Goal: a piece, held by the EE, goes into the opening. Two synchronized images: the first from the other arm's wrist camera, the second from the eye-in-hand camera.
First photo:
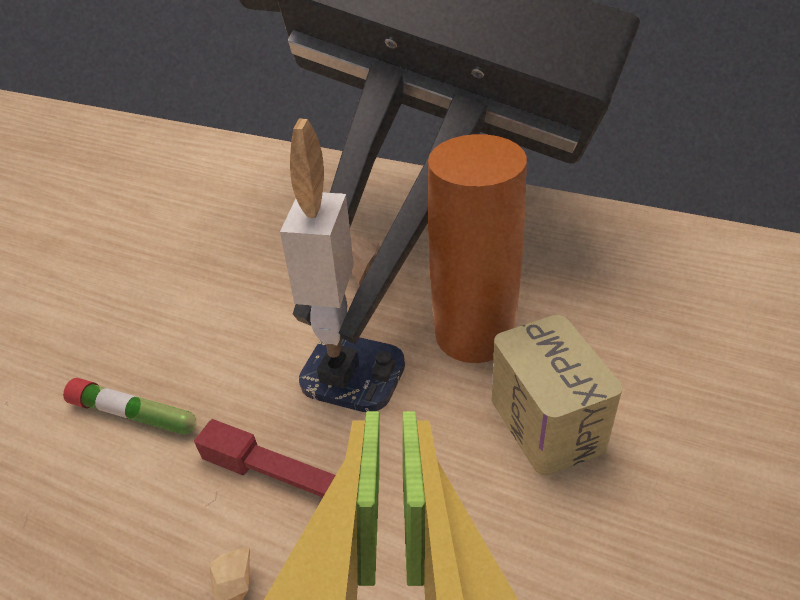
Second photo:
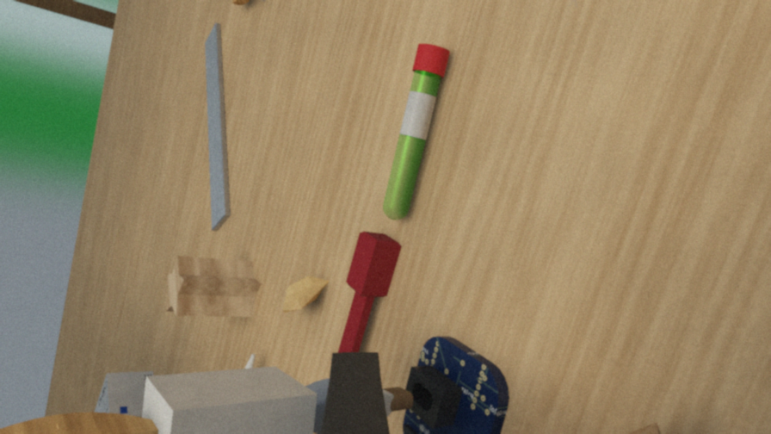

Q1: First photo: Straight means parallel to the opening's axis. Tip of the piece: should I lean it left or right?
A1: Right.

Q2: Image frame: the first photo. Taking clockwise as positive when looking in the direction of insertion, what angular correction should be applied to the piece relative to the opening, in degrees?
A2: 11°

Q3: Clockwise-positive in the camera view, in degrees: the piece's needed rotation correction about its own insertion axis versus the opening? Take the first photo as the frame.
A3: 11°

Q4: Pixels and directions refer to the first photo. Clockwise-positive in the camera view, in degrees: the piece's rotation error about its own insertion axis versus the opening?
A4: -11°

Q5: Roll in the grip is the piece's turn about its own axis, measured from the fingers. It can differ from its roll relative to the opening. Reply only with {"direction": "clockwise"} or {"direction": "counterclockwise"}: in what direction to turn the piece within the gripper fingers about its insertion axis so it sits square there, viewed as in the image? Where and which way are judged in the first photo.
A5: {"direction": "clockwise"}
